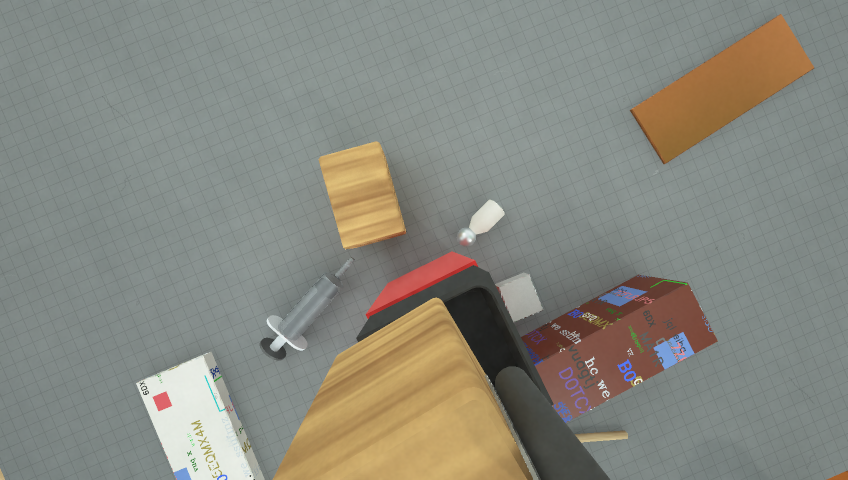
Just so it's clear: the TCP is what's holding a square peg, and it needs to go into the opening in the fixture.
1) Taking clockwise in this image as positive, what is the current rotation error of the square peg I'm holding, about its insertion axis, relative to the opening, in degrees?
-4°

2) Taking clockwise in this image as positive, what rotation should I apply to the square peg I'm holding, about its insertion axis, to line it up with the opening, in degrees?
+4°

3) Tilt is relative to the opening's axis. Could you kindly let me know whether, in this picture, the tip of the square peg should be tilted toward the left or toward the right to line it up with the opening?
The tip should be tilted toward the right.

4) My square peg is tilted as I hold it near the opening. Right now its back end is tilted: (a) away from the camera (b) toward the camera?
a

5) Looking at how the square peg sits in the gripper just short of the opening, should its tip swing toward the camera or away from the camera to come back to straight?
Its tip should swing 3° away from the camera.

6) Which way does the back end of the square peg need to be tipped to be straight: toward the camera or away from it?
The back end needs to be tipped toward the camera.

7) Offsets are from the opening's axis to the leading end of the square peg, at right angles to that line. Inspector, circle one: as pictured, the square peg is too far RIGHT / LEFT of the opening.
Left
